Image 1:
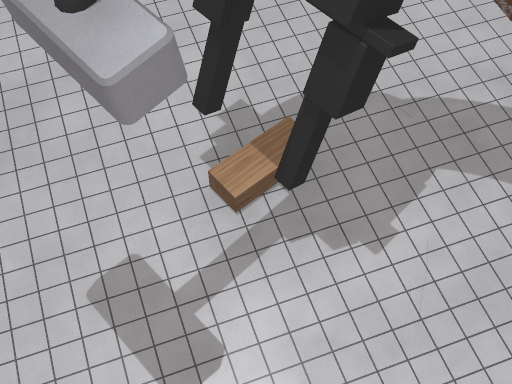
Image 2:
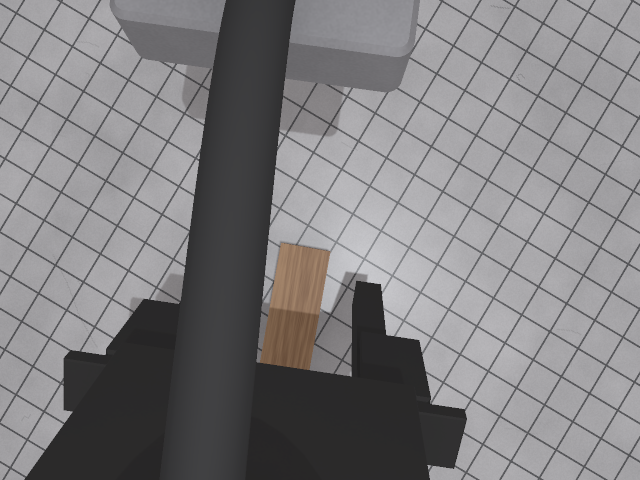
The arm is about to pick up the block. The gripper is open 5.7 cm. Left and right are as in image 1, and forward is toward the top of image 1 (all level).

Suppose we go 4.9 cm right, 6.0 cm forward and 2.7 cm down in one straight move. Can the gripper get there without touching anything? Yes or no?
Yes
